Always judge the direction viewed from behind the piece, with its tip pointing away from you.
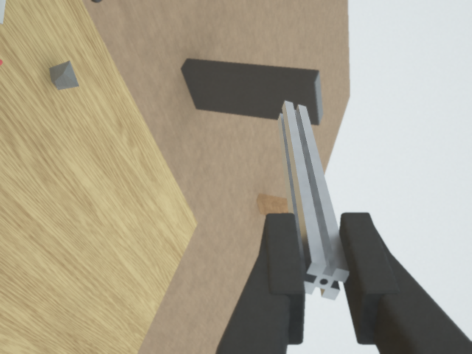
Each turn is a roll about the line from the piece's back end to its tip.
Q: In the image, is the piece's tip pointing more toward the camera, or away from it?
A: away

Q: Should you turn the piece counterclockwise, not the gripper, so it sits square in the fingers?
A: yes

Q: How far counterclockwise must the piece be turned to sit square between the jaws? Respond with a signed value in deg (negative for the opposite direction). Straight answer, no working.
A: 18
